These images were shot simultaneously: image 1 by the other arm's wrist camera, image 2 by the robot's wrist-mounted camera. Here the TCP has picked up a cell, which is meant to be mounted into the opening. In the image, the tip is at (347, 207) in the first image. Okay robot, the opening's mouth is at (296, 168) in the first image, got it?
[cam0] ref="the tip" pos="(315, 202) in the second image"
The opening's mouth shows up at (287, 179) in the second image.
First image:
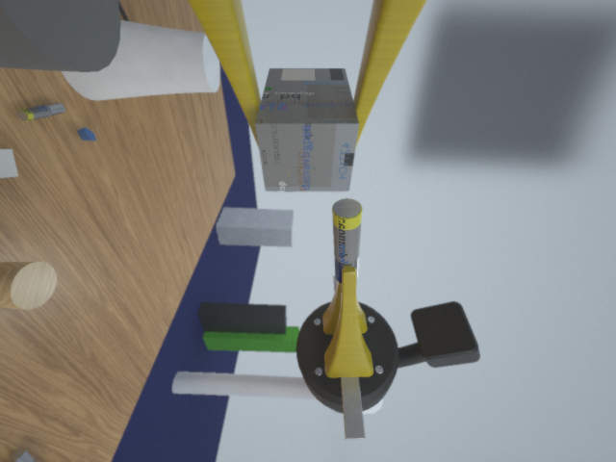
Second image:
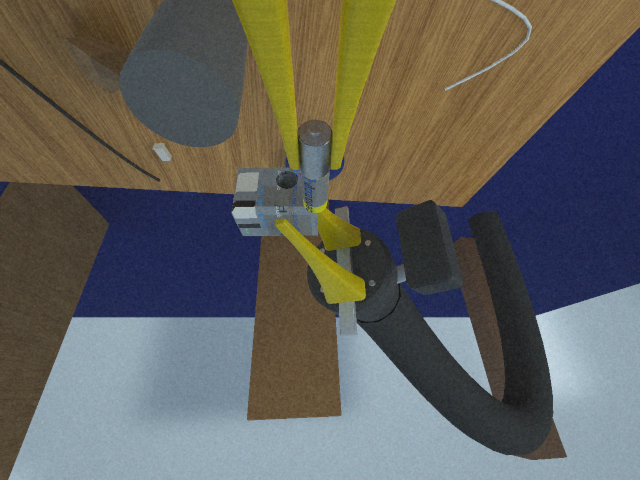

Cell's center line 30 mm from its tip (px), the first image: (346, 257)
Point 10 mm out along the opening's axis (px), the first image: (296, 189)
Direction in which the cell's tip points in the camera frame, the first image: [-0.10, -0.68, -0.73]
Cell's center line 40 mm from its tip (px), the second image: (314, 141)
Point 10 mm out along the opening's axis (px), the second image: (284, 165)
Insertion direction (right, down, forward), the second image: [0.00, 0.47, 0.88]
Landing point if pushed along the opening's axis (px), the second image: (315, 210)
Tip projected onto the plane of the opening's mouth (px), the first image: (349, 193)

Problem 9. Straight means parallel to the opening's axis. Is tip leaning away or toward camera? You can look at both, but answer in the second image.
away

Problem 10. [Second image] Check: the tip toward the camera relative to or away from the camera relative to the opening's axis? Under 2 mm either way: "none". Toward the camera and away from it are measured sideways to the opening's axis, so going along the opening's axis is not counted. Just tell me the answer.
Toward

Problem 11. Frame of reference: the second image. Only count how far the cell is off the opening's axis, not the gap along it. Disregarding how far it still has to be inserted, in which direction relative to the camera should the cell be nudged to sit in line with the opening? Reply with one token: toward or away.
away

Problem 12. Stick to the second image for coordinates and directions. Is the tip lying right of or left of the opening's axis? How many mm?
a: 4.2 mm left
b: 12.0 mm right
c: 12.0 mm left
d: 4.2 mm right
b

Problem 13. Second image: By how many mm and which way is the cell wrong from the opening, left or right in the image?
12.0 mm right
